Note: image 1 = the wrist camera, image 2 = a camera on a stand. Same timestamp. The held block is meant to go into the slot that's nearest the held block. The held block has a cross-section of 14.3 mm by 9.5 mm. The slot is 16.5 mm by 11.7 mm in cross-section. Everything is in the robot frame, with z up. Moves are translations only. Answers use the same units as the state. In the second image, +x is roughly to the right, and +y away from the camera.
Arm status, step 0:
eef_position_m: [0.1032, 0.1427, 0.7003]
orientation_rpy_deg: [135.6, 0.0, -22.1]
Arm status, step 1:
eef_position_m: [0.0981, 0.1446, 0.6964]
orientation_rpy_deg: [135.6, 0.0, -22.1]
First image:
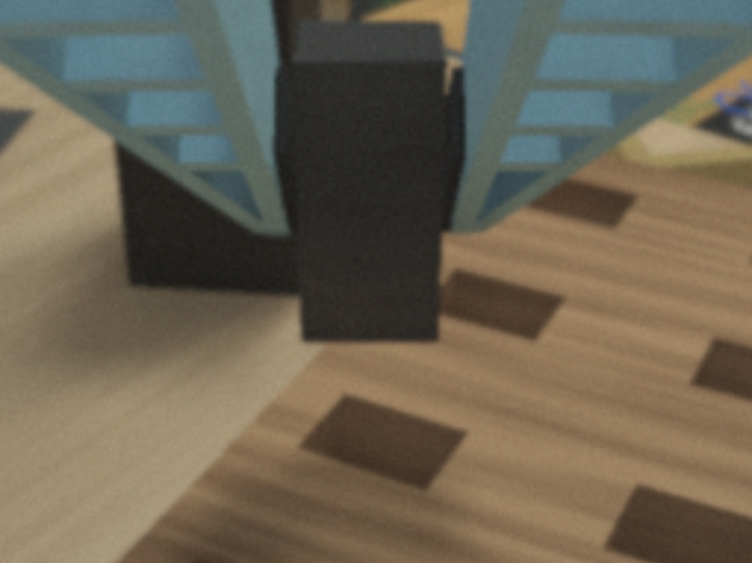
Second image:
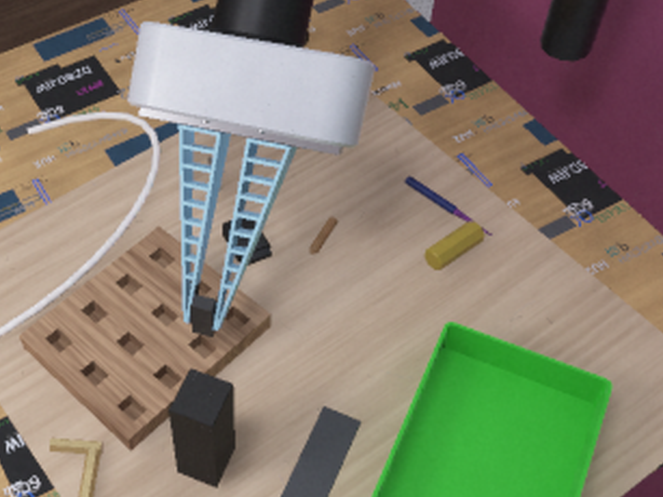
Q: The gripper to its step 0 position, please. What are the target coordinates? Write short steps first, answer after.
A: Now at [0.0981, 0.1446, 0.6964]
Move by [0.0051, -0.0019, 0.0039]
x: 0.0981 + 0.0051 = 0.1032
y: 0.1446 - 0.0019 = 0.1427
z: 0.6964 + 0.0039 = 0.7003
So: [0.1032, 0.1427, 0.7003]
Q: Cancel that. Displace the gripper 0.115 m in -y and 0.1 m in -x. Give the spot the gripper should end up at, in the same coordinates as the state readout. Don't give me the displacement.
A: [-0.0019, 0.0296, 0.6964]
